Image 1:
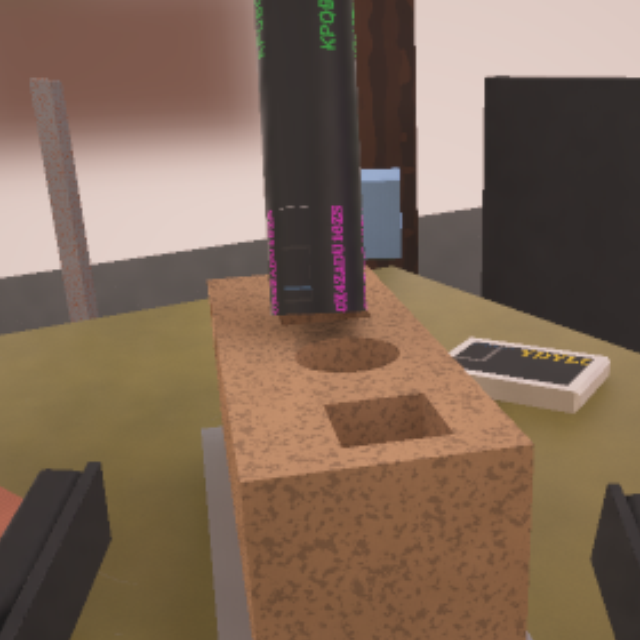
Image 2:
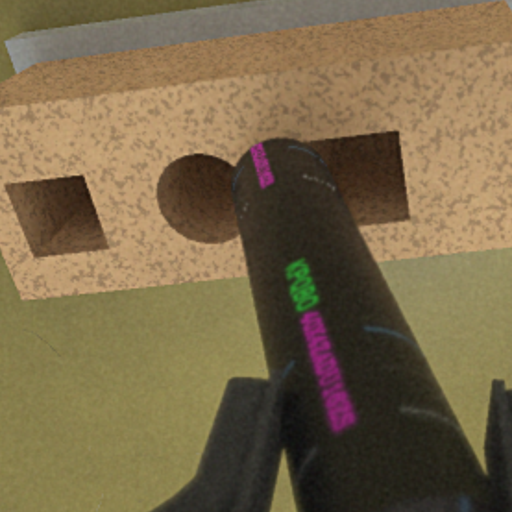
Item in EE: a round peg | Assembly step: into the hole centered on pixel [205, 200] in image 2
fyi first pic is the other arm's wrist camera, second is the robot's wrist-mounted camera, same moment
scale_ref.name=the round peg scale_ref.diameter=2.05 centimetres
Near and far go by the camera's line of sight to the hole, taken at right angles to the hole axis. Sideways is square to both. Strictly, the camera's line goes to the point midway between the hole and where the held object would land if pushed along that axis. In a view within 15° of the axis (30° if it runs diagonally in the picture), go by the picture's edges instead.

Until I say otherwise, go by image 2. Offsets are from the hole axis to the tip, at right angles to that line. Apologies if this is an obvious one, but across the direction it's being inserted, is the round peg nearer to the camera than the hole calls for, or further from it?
nearer

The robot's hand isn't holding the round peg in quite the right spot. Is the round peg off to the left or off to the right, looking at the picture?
It's off to the right.

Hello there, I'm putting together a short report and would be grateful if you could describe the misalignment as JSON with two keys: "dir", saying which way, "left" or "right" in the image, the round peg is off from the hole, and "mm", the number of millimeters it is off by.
{"dir": "right", "mm": 12.6}

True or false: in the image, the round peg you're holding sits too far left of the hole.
False

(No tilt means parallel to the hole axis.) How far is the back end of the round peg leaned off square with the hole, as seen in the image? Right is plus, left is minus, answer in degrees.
14°

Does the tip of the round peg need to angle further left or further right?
Further right
